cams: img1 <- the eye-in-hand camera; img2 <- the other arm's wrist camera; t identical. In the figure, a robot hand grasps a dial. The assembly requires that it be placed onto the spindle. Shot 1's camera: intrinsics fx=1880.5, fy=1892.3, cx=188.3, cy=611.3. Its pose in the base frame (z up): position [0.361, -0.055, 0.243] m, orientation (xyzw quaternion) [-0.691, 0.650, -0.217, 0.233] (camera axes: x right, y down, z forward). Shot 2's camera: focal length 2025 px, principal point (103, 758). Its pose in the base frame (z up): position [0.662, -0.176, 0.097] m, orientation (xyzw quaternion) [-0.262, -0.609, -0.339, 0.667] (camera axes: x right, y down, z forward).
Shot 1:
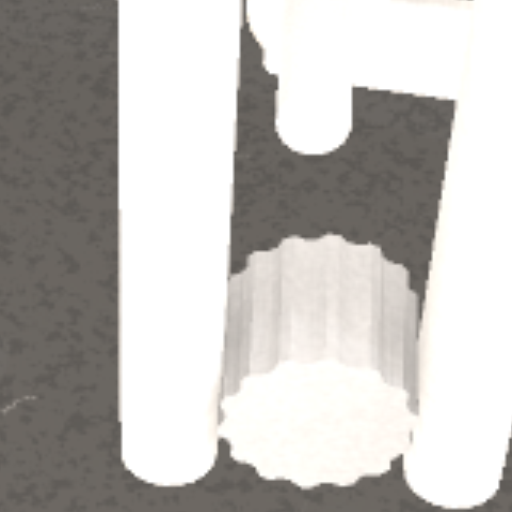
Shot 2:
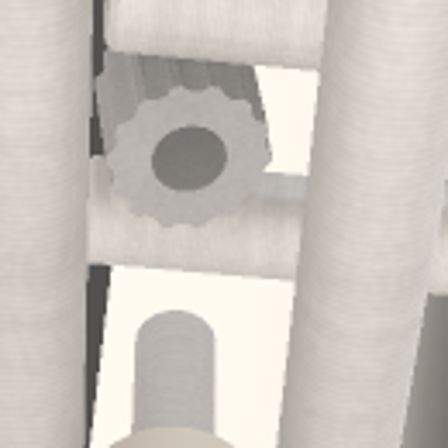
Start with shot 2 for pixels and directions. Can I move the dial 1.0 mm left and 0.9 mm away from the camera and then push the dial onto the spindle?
No. Swing the dial's tail end 7° right, pivoting on its leading end. Then make that move, and push it straight on.
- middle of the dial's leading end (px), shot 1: (320, 303)
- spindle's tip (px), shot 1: (313, 122)
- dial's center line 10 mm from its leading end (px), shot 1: (318, 390)
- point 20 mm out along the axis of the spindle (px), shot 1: (309, 251)
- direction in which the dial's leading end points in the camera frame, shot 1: [0.06, -0.83, 0.55]
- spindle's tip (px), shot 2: (175, 342)
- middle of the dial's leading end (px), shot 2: (189, 159)
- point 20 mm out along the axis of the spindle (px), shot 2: (178, 215)
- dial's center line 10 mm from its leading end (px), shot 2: (178, 103)
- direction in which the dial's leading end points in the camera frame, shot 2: [0.09, 0.78, -0.62]
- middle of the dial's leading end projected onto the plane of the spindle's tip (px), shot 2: (186, 334)
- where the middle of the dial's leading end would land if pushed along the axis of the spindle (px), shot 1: (325, 115)
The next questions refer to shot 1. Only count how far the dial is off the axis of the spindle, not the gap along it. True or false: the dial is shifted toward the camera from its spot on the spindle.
True
